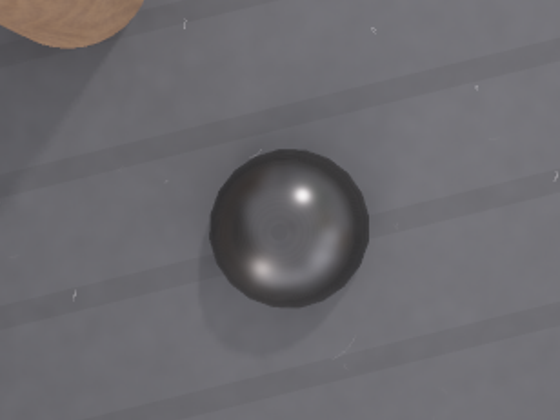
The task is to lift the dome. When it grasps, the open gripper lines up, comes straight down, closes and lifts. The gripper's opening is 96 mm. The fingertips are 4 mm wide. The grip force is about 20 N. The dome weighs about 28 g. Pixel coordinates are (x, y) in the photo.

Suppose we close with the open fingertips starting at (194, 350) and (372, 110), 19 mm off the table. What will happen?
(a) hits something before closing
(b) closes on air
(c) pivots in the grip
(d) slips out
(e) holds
d
